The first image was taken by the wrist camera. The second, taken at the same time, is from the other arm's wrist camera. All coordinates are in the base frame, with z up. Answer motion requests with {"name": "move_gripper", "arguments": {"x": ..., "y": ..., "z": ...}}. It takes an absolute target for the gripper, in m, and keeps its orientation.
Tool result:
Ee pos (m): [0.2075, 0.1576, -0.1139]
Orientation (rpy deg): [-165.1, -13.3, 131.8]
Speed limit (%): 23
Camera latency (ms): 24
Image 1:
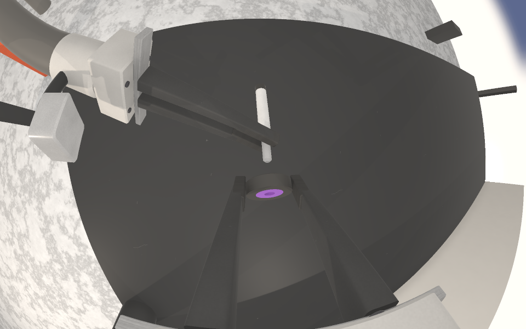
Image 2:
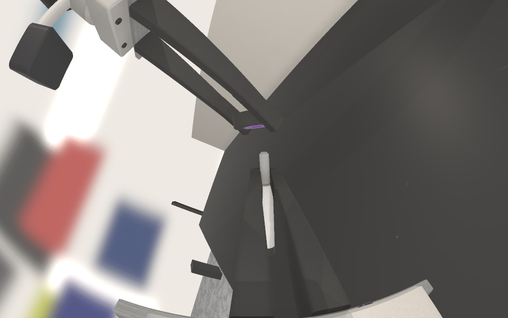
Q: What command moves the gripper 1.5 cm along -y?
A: {"name": "move_gripper", "arguments": {"x": 0.2075, "y": 0.1426, "z": -0.1139}}
